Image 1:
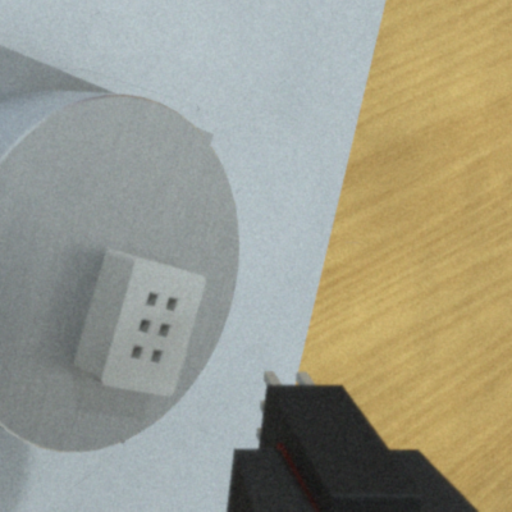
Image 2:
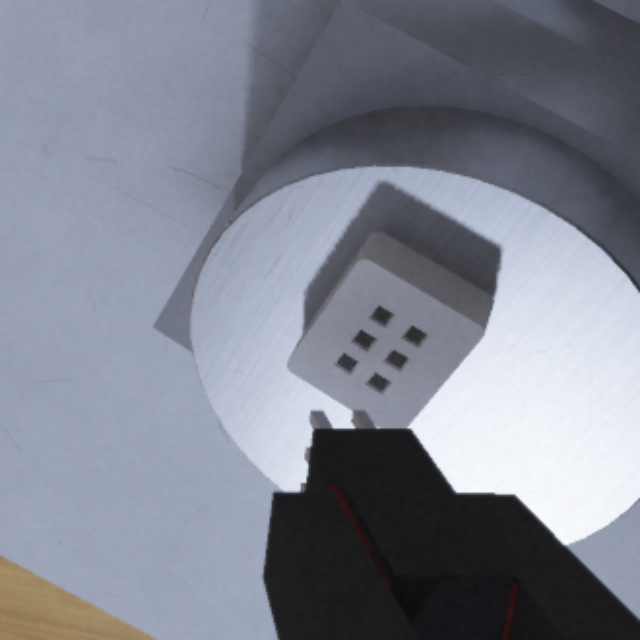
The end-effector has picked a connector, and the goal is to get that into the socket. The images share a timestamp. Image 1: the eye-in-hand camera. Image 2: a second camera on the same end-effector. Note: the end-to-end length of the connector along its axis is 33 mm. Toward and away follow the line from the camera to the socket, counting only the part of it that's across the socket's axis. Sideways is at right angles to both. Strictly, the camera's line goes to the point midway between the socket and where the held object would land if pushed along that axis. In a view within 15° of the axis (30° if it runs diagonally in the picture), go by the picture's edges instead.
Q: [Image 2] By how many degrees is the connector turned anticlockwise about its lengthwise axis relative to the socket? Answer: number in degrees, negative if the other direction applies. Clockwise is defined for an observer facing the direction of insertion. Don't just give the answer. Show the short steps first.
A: Across its leading end, its midline runs from x=304, y=452 to x=359, y=452
Matched to the socket, that would run from x=307, y=444 to x=356, y=461
So it's rolled about 21° anticlockwise
Final answer: 21

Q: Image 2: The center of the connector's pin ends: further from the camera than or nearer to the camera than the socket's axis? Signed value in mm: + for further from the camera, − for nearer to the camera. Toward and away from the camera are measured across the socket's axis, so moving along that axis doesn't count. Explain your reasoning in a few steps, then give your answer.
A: Image 2: leading end at x=332, y=452, socket at x=380, y=350
Image 1: leading end at x=281, y=404, socket at x=155, y=329
Let g be the gap along the axis, d the offset away from image 2's camera, and s the offset to the right in image 2
s ≈ -0.4 mm
In image 2 it looks 13.7 mm out along the axis: 0.58 g + 0.82 d = 13.7
In image 1 it looks 22.2 mm out along the axis: 0.71 g - 0.2 d - 0.68 s = 22.2
Solving: g = 29.7 mm, d = -4.3 mm
Final answer: -4.3

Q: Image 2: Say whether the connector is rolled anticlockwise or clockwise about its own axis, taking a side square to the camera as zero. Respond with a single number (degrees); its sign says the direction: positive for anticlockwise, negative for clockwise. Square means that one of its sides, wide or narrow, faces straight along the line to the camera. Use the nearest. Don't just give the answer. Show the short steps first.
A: Across its leading end, its midline runs from x=304, y=452 to x=359, y=452
Square to the camera, that would run from x=307, y=464 to x=356, y=440
So it's rolled about 32° clockwise
Final answer: -32

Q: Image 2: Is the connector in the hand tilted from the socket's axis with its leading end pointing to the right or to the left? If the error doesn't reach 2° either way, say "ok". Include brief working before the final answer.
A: Leading end at x=332, y=452
30 mm back along its center line: x=429, y=624
If it were straight, that would be at x=255, y=627
The difference has a component of 158.0 px to the right
At about 11.07 px/mm, that's 158.0 / 11.07 = 14.3 mm
Its rear end leans asin(14.3 / 30) = 28° that way, so its leading end points to the left
Final answer: left

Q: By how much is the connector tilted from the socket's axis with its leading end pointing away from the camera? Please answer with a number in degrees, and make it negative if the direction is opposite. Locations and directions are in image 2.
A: 16

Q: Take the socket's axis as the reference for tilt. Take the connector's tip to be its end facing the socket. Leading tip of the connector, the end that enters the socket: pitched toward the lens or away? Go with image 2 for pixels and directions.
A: Away

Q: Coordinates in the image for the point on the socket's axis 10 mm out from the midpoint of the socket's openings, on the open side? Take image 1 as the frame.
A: x=193, y=344

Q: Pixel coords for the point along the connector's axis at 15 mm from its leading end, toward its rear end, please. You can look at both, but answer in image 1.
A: x=314, y=461

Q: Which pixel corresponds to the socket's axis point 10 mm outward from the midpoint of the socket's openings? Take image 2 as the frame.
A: x=363, y=389

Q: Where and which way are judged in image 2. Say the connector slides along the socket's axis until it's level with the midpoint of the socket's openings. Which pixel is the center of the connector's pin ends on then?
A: x=386, y=326

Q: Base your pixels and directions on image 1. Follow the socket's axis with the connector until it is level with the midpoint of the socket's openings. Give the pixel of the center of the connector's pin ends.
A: x=153, y=350
